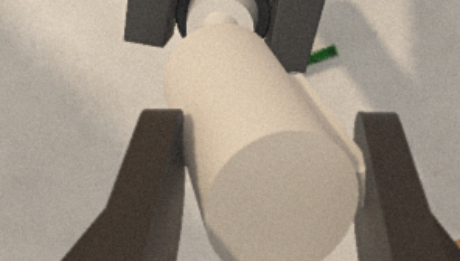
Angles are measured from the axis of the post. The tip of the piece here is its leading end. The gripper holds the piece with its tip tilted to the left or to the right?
The tip is tilted to the left.
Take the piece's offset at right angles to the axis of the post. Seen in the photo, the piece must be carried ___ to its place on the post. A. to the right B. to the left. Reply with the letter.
B
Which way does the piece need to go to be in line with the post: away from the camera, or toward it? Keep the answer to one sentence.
It needs to go toward the camera.
